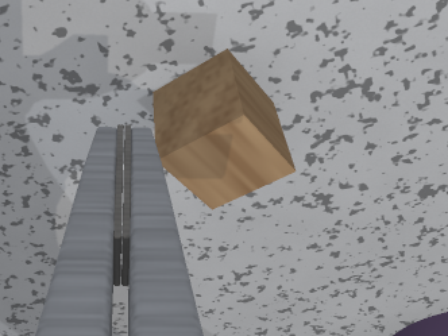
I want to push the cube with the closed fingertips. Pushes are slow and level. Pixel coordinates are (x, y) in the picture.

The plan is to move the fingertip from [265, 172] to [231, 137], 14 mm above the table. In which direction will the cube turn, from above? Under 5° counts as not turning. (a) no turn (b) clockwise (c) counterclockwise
a
